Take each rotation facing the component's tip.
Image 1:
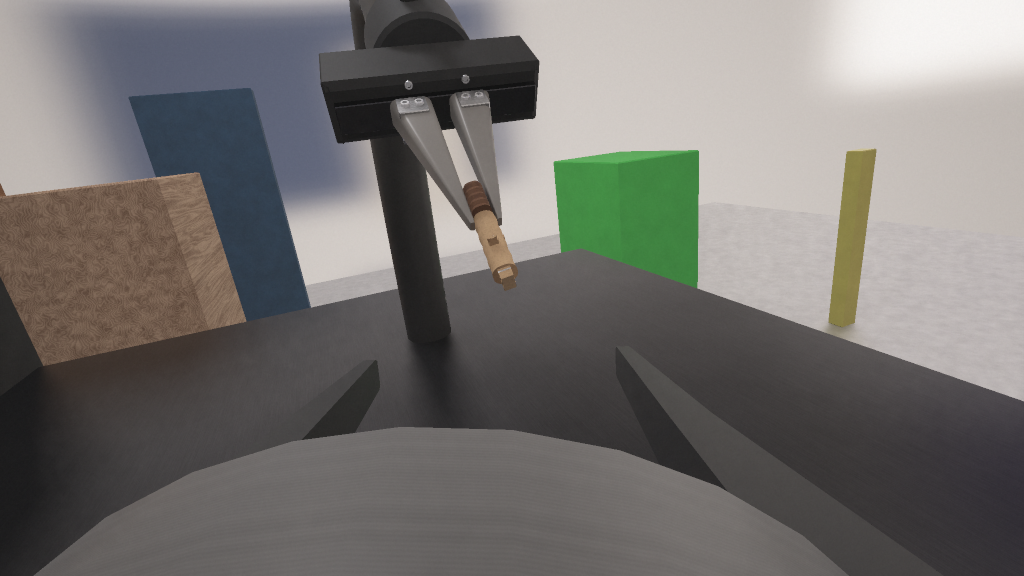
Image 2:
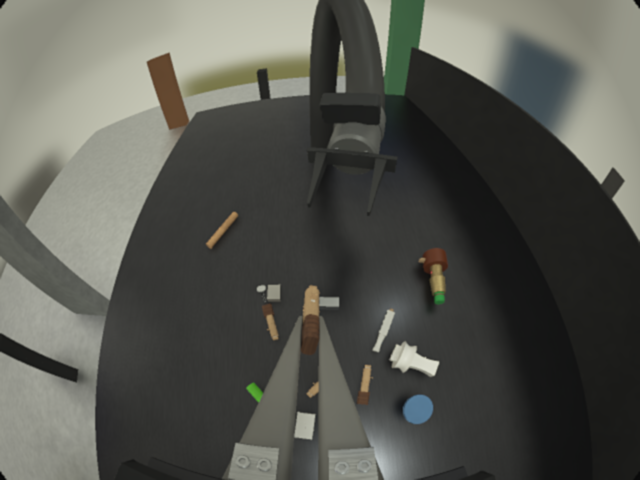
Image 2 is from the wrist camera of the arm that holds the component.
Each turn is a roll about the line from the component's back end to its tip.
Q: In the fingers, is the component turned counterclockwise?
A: Yes
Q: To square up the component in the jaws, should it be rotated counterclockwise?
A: No
